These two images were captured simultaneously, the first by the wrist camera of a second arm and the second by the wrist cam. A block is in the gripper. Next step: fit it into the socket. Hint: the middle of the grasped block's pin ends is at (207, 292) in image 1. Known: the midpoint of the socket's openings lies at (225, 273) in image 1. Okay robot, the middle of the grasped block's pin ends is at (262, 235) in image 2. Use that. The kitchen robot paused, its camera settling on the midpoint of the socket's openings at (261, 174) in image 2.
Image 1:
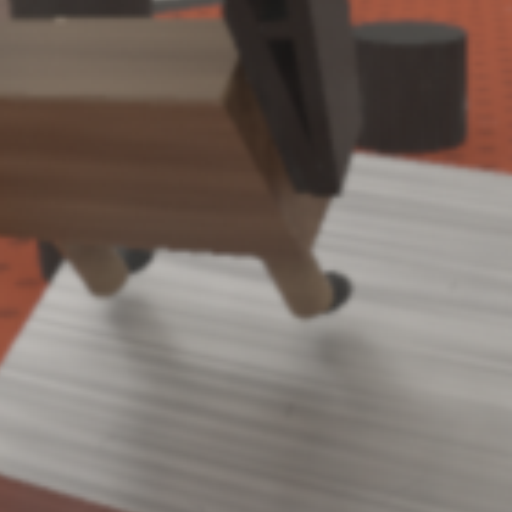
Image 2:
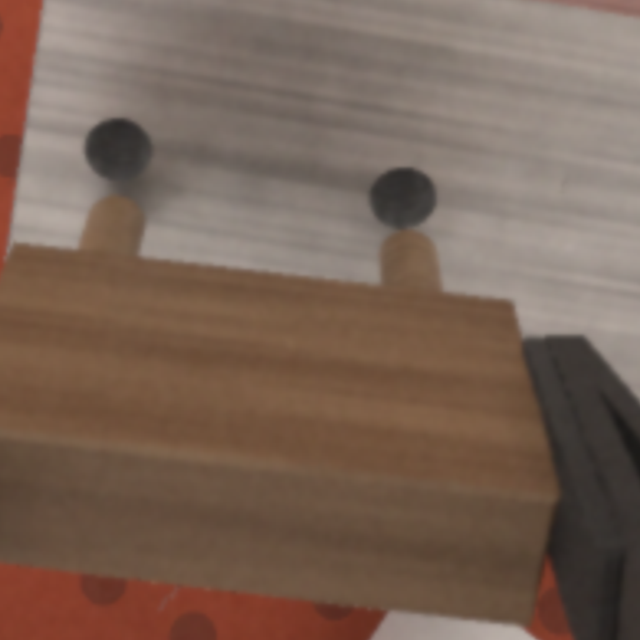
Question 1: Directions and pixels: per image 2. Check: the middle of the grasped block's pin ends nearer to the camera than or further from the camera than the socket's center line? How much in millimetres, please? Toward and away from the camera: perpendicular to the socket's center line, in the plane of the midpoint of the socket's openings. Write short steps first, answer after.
Image 2: leading end at (262, 235), socket at (261, 174)
Image 1: leading end at (207, 292), socket at (225, 273)
Let g be the gap along the axis, d the offset away from image 2's camera, and s the offset to the right in image 2
s ≈ 0.0 mm
In image 2 it looks 5.5 mm out along the axis: 0.4 g + 0.92 d = 5.5
In image 1 it looks -1.1 mm out along the axis: 0.69 g - 0.6 d - 0.4 s = -1.1
Solving: g = 2.6 mm, d = 4.8 mm
Final answer: 4.8 mm further
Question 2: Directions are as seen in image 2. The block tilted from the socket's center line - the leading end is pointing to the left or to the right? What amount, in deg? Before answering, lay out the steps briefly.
Leading end at (262, 235)
30 mm back along its center line: (247, 442)
If it were straight, that would be at (265, 426)
The difference has a component of 19.3 px to the left
At about 14.26 px/mm, that's 19.3 / 14.26 = 1.4 mm
Its rear end leans asin(1.4 / 30) = 3° that way, so its leading end points to the right
Final answer: 3 deg right
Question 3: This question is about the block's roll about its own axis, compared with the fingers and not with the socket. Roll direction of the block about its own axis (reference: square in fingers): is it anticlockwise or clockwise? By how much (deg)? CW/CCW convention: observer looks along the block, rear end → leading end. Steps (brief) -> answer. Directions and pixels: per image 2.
Across its leading end, its midline runs from (89, 215) to (435, 256)
Square in the fingers, that would run from (88, 231) to (437, 240)
So it's rolled about 6° clockwise
Final answer: 6 deg clockwise
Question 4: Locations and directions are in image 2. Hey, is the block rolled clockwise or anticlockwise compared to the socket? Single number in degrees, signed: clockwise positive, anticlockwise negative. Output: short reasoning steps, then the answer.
Across its leading end, its midline runs from (89, 215) to (435, 256)
Matched to the socket, that would run from (90, 204) to (433, 267)
So it's rolled about 4° anticlockwise
Final answer: -4
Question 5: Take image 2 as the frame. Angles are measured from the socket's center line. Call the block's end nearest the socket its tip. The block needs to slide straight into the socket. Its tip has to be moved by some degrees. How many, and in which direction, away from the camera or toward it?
3 degrees, away from the camera.
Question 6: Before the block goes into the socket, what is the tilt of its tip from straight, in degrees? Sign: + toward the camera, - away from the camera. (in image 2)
+3°
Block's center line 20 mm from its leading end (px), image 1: (138, 180)
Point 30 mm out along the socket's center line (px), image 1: (137, 91)
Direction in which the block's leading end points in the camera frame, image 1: [0.41, 0.61, 0.68]
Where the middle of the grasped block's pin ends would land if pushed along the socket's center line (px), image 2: (261, 222)
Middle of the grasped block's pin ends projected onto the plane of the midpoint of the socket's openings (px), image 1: (214, 306)
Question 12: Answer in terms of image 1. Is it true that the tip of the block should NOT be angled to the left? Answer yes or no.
no
